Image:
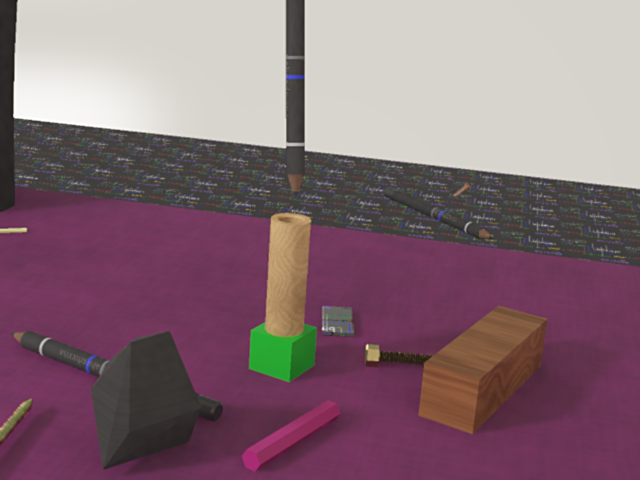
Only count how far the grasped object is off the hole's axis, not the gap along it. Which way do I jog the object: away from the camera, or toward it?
toward
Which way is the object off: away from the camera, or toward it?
away
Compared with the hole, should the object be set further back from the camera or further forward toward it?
Further forward
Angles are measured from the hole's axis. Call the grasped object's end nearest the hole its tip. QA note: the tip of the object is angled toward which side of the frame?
Right
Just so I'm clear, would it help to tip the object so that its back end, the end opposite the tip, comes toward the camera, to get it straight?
Yes
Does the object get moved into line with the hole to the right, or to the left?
left
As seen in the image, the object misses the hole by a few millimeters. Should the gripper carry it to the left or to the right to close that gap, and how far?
To the left, 1 mm
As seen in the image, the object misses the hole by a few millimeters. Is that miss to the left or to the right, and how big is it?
To the right, 1 mm
